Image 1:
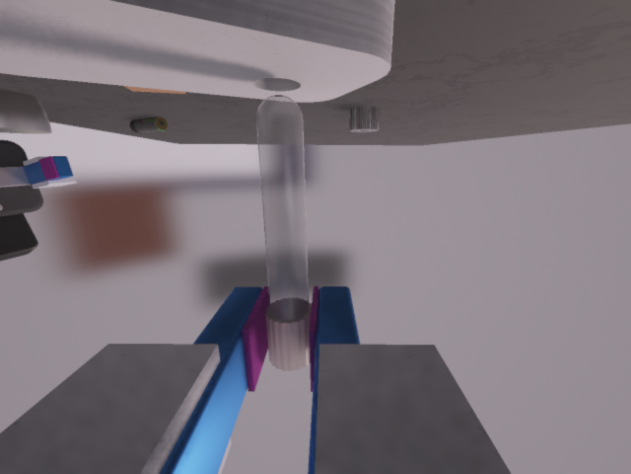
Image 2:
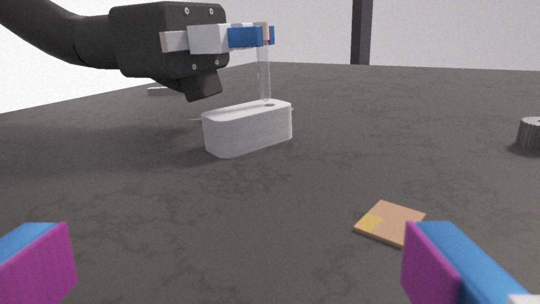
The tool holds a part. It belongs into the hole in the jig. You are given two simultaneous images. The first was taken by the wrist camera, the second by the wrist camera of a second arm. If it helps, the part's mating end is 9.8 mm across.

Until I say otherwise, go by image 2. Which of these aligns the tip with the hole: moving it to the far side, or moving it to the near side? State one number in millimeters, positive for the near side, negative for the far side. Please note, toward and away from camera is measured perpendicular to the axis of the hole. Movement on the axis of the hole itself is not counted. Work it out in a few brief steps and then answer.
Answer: Image 2: tip at (265, 101), hole at (269, 105)
Image 1: tip at (278, 95), hole at (277, 85)
Let g be the gap along the axis, d the offset away from image 2's camera, and s the offset to the right in image 2
s ≈ -3.0 mm
In image 2 it looks 3.5 mm out along the axis: 0.97 g + 0.24 d = 3.5
In image 1 it looks 0.2 mm across the axis (right is positive): 0.8 d + 0.6 s = 0.2
Solving: g = 3.0 mm, d = 2.5 mm
Answer: +2.5
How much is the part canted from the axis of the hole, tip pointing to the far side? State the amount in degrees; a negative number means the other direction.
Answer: -1
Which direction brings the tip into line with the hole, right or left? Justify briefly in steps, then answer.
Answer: Tip at (265, 101), hole at (269, 105)
Gap along the axis ≈ 3.0 mm
Pushed straight in, it lands at (265, 104)
Its miss has a component of 3.4 px left
Scale that way ≈ 1.16 px/mm
Offset = 3.4 / 1.16 = 2.9 mm
Answer: right
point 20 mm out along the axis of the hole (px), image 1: (281, 177)
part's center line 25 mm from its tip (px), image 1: (284, 213)
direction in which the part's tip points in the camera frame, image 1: [-0.02, -0.97, -0.25]
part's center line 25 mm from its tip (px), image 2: (263, 71)
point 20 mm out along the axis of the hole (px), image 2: (267, 81)
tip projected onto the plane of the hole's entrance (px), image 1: (278, 79)
